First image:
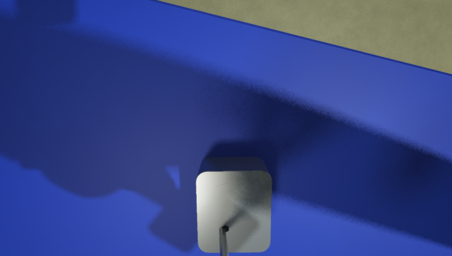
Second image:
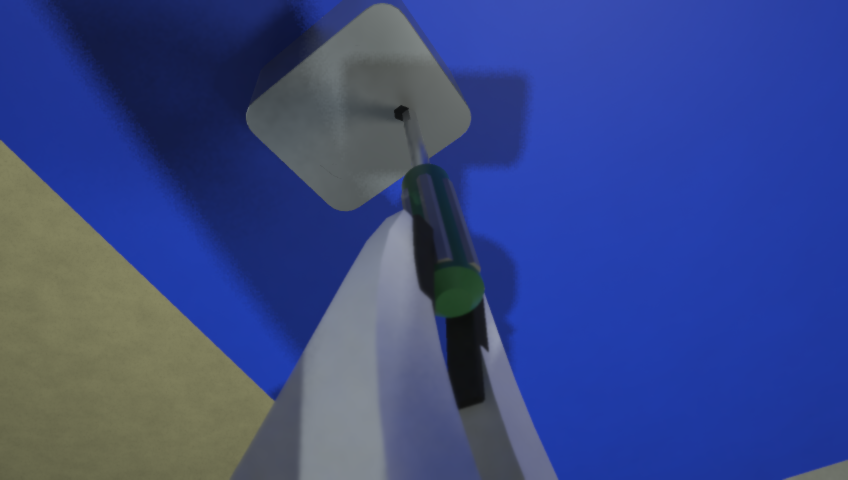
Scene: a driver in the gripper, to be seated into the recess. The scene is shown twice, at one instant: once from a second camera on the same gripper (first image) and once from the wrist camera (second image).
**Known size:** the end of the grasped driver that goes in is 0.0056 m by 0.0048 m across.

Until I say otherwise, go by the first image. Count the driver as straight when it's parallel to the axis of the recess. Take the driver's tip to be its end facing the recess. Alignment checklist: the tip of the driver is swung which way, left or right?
left
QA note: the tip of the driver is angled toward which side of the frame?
Left
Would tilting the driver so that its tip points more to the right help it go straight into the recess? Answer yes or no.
yes
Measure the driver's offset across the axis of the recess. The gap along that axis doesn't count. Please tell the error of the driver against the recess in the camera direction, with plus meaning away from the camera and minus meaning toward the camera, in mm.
+1.4 mm
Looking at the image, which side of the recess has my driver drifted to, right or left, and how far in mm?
Left, 2.3 mm
